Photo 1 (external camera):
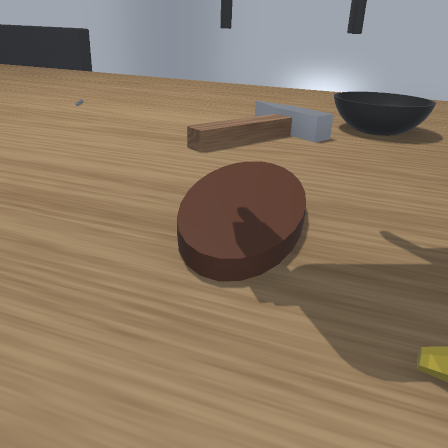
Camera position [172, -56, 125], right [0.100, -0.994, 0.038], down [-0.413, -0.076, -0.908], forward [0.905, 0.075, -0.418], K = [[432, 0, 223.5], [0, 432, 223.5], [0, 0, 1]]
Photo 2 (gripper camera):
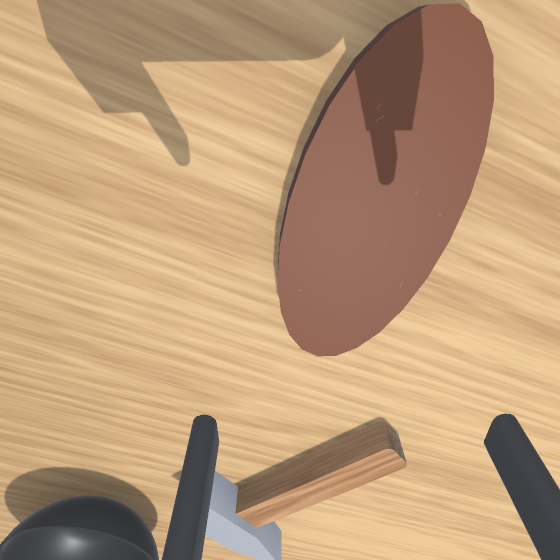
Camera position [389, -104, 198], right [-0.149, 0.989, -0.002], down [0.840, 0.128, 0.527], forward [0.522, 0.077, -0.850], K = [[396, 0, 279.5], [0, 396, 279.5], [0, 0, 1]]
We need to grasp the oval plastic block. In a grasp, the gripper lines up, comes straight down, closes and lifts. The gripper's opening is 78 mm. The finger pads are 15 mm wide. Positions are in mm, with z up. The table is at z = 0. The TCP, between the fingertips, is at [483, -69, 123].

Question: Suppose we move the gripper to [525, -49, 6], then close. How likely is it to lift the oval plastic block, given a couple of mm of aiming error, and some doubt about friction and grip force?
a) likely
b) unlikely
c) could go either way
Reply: c

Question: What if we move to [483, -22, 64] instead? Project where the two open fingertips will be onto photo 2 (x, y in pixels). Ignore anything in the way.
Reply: [347, 323] and [530, 322]

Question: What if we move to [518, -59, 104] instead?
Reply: [244, 448] and [449, 448]

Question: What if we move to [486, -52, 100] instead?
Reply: [274, 382] and [499, 382]

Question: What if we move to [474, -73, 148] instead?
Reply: [185, 496] and [534, 495]
